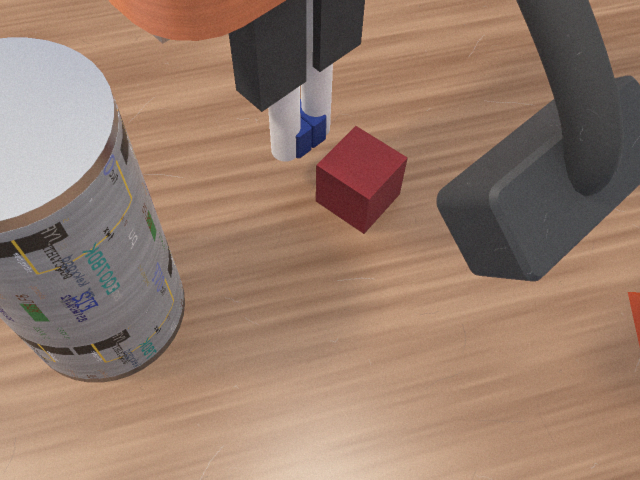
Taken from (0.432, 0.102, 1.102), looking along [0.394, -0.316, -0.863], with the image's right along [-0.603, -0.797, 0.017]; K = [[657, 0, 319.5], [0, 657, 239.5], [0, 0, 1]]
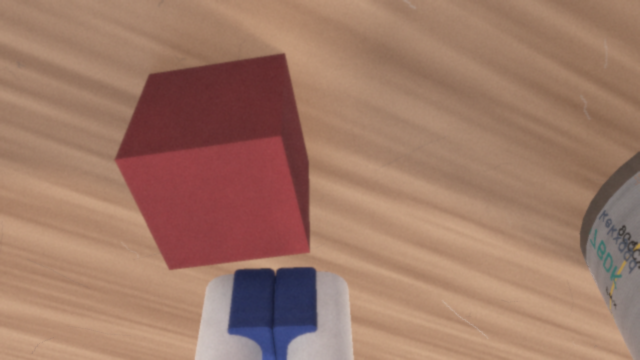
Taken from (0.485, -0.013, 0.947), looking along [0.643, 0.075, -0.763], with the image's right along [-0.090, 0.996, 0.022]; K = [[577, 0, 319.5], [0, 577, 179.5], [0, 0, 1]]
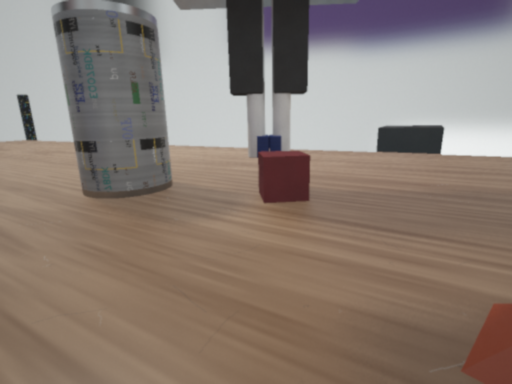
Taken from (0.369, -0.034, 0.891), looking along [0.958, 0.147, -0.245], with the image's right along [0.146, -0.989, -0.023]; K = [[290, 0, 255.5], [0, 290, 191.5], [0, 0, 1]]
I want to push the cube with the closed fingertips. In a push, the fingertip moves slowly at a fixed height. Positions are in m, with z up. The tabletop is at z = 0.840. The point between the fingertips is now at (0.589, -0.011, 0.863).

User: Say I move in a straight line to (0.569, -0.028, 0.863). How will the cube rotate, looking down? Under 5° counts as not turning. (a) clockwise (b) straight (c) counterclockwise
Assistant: a
